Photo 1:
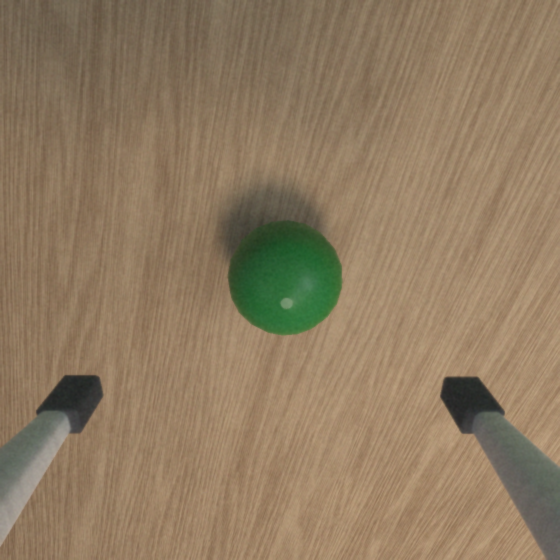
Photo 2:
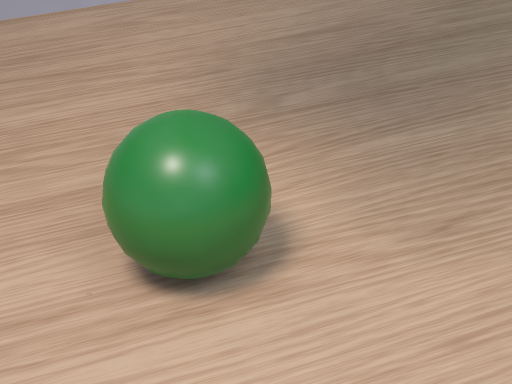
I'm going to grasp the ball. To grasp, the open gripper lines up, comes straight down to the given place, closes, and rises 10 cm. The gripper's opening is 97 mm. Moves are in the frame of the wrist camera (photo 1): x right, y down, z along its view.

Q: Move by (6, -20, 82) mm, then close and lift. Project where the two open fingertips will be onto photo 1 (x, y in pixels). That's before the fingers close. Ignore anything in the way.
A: (189, 300) and (384, 302)

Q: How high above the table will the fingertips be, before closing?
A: 52 mm

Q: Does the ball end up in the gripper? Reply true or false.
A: false

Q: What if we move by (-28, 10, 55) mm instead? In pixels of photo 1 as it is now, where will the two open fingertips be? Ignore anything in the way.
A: (94, 374) and (322, 375)

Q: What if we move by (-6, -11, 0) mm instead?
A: (80, 346) and (418, 348)
